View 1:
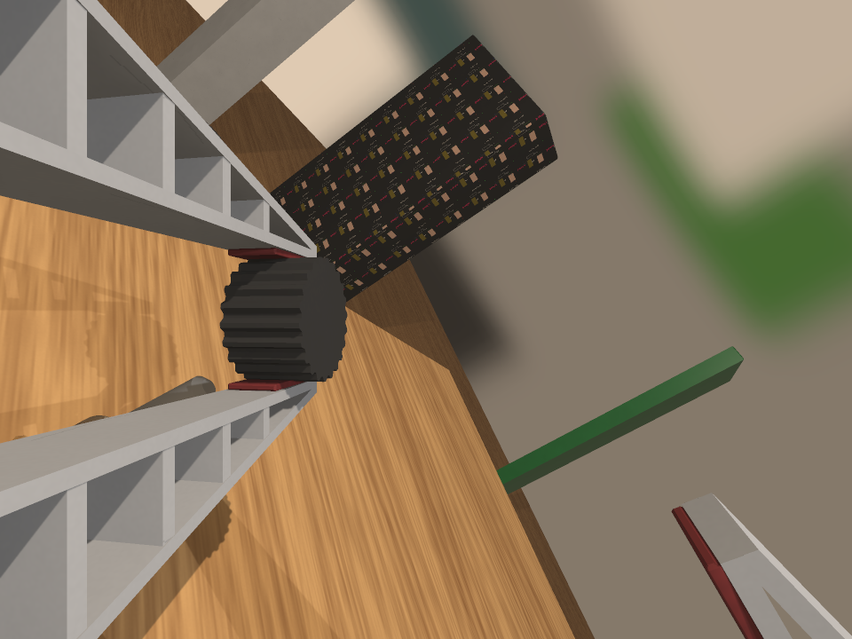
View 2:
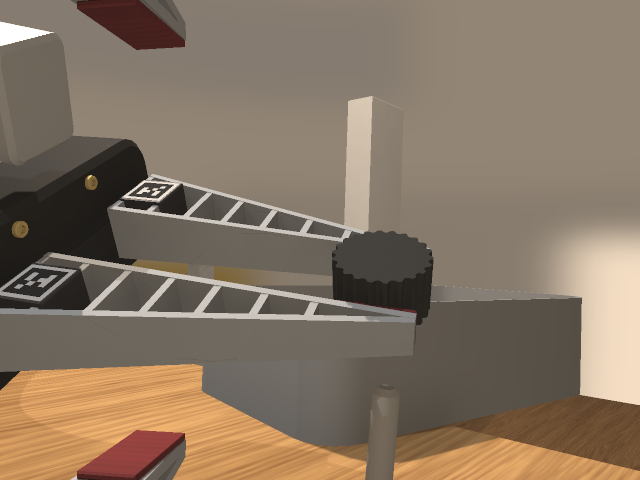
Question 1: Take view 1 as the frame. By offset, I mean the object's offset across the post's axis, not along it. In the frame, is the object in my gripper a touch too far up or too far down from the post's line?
up
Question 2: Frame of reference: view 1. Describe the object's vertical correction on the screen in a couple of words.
Move it down
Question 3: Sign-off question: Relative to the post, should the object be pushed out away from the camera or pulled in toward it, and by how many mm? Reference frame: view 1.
Out away from the camera, 2.7 mm
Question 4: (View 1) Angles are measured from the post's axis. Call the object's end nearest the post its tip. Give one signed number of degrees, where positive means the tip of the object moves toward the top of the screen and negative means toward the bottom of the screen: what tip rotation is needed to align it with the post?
-26
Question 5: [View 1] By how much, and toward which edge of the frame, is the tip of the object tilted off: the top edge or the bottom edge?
26° toward the top edge
